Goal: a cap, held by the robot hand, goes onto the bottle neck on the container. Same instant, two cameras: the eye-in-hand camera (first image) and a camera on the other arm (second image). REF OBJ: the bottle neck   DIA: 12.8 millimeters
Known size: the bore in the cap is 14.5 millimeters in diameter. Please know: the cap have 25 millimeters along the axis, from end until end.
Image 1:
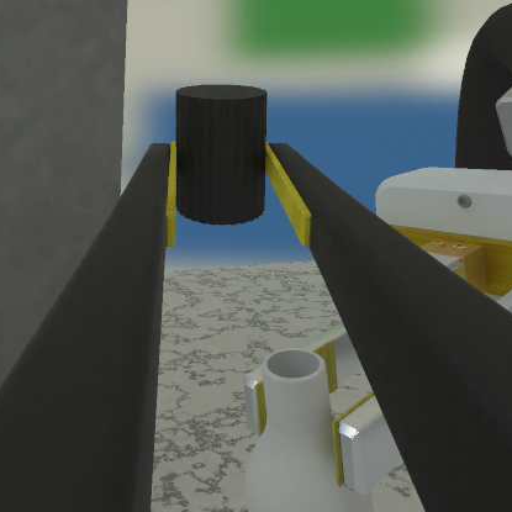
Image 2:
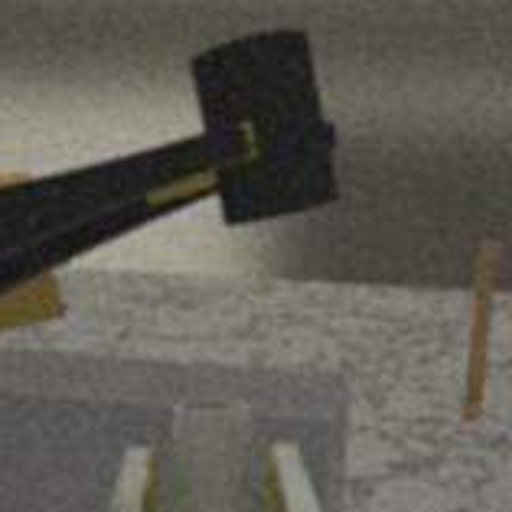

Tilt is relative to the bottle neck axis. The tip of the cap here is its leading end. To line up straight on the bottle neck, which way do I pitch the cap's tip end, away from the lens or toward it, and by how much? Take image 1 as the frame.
Toward the lens, 9°
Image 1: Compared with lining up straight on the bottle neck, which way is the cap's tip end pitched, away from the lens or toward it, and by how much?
Away from the lens, 9°
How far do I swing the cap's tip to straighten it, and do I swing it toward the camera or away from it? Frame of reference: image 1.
9°, toward the camera
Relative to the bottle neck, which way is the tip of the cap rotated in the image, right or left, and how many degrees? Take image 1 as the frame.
Left, 7 degrees
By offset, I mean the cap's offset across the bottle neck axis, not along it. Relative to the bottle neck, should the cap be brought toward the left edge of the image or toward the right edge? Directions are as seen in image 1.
It should be brought toward the right edge.
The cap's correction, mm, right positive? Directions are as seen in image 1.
11 mm
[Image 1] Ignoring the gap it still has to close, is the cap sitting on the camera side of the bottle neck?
No
